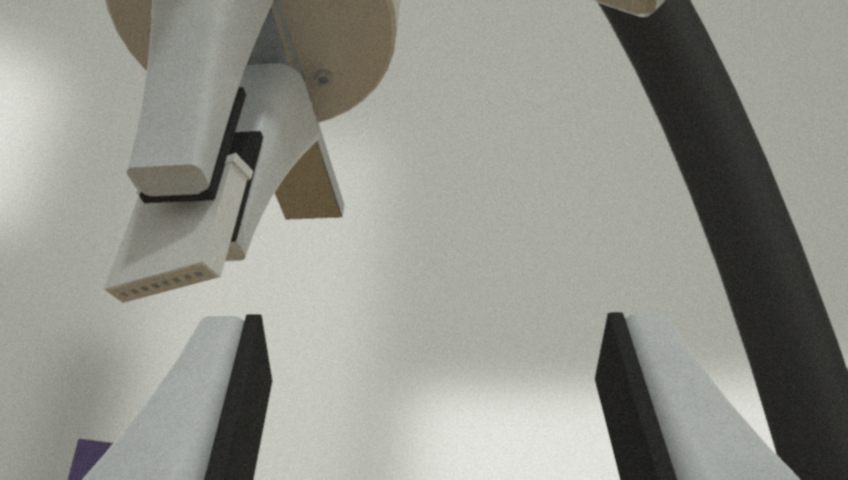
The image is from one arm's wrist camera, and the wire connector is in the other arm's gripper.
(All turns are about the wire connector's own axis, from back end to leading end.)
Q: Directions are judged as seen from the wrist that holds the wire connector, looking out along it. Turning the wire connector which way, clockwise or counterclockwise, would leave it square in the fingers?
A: Counterclockwise
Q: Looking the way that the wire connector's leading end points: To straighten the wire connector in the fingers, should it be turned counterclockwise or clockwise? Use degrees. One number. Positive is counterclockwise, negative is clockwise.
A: +19
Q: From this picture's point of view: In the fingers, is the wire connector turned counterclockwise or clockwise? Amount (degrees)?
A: 19 deg counterclockwise
